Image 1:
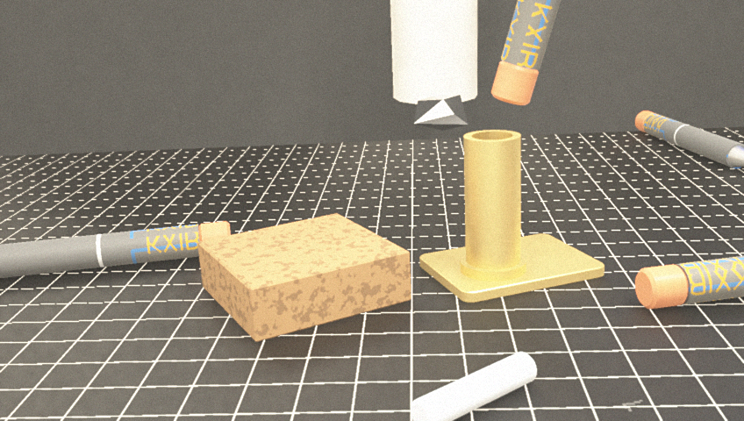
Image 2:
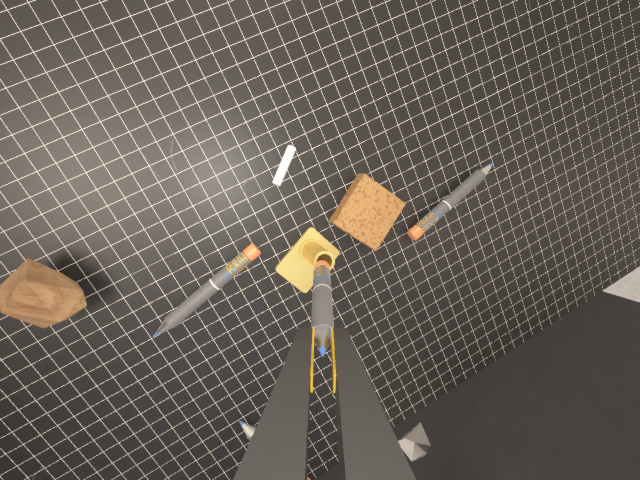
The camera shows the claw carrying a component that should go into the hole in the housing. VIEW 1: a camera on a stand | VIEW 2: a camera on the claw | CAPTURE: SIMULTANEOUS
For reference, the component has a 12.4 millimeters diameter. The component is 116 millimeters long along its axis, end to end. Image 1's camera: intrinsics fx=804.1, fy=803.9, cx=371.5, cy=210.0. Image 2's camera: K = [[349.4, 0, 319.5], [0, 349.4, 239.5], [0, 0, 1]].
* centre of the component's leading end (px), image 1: [509, 100]
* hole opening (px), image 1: [492, 135]
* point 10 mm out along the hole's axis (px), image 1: [491, 104]
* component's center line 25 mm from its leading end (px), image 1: [532, 21]
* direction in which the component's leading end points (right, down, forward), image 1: [-0.23, 0.92, 0.32]
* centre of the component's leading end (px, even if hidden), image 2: [321, 267]
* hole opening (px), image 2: [324, 261]
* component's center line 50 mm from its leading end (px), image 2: [322, 294]
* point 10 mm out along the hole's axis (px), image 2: [327, 264]
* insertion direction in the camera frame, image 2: [-0.27, -0.17, 0.95]
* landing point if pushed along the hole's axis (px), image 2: [318, 263]
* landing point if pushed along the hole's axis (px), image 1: [509, 135]
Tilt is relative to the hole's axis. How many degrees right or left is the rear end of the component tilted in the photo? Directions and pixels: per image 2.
15° left.
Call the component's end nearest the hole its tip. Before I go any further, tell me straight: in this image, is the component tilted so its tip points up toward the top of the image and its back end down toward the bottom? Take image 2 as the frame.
Yes
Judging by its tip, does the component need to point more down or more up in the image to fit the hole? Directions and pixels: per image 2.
down
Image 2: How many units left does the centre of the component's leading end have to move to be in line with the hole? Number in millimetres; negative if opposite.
-5
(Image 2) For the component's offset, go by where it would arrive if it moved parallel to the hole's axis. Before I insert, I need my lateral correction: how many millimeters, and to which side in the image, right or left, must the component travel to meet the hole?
5 mm, right
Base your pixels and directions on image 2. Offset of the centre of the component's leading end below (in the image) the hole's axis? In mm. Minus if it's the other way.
1
